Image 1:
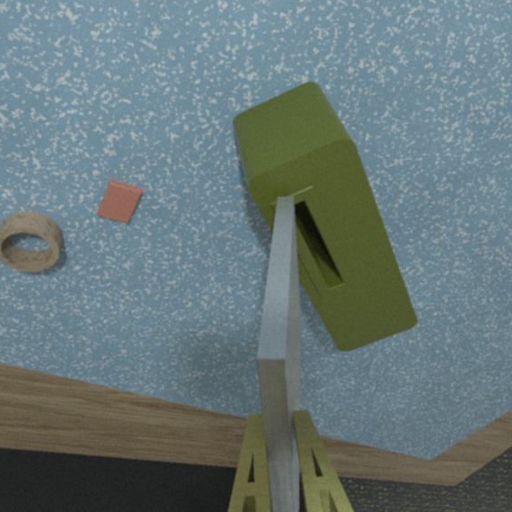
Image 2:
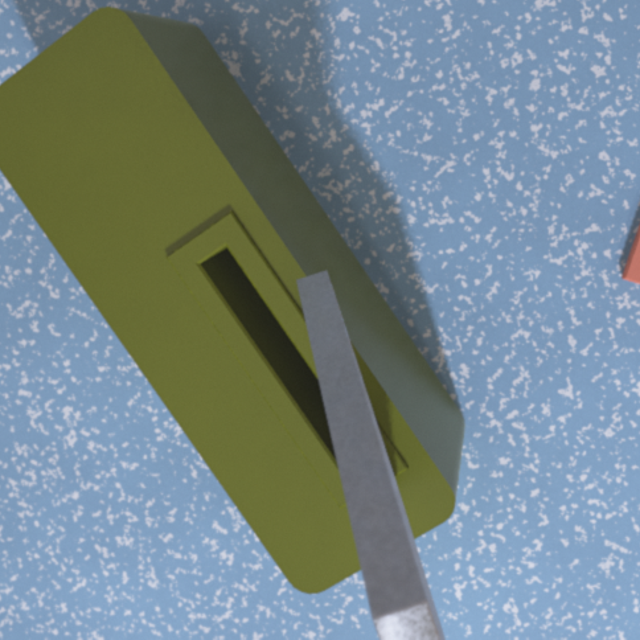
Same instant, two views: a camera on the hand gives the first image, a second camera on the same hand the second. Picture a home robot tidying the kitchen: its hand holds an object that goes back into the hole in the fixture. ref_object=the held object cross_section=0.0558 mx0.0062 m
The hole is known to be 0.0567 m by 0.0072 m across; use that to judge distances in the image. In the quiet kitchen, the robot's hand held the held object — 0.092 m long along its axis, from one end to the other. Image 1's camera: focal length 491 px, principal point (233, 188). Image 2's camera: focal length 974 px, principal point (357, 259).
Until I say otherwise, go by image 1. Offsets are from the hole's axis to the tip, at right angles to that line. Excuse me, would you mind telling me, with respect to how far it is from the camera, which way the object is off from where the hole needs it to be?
Too near the camera
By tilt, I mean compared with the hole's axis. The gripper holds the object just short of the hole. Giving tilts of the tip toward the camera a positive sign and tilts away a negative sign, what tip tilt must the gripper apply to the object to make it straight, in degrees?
+19°
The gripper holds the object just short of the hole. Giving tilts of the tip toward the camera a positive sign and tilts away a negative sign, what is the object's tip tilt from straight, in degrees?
-19°
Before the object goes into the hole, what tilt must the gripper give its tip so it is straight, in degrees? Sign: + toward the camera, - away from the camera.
+19°
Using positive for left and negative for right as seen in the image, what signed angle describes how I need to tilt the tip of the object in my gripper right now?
9°
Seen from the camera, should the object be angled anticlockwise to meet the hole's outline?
Yes
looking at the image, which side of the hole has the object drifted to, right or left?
left
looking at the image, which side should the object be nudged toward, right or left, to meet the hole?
right
